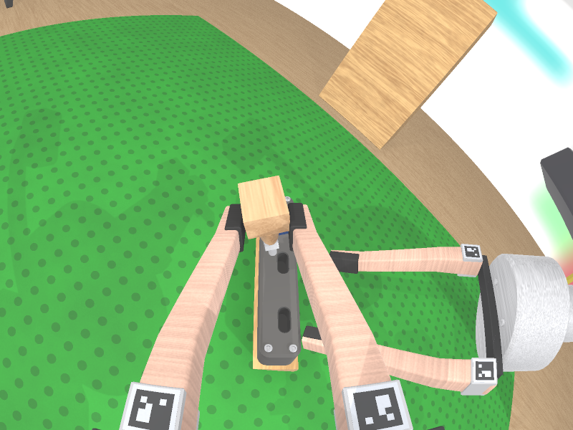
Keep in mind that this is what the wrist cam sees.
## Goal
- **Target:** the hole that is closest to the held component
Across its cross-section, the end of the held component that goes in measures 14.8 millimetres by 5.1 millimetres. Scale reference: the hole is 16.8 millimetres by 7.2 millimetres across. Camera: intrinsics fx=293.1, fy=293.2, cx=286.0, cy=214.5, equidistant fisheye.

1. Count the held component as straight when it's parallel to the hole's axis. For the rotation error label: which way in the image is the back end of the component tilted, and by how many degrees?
Left, 10°
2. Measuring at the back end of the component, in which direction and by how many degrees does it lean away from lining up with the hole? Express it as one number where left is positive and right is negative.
+10°
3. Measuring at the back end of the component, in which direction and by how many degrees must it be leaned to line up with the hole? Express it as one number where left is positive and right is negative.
-10°
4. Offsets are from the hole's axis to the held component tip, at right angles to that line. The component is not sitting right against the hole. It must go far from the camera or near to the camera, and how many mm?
Far from the camera, by 4.3 mm.
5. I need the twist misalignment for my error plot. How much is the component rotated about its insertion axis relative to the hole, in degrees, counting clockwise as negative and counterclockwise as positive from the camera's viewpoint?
10°
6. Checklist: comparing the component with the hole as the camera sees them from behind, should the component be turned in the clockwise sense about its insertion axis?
Yes
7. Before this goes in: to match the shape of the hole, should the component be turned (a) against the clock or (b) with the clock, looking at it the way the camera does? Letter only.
b
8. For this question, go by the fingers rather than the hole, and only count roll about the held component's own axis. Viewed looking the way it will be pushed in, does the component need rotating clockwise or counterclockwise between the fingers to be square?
clockwise
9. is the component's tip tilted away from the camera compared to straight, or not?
yes
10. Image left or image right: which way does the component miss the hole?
Image left
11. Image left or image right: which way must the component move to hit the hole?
Image right
